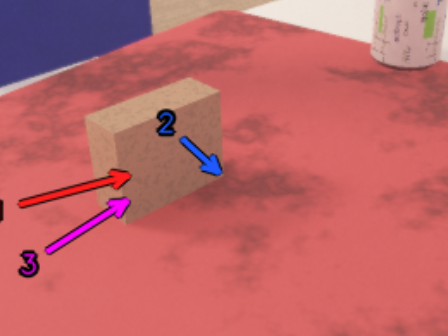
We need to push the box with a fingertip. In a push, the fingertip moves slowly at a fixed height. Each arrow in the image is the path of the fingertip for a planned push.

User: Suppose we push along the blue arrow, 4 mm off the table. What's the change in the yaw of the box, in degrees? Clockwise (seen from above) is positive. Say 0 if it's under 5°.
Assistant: 40
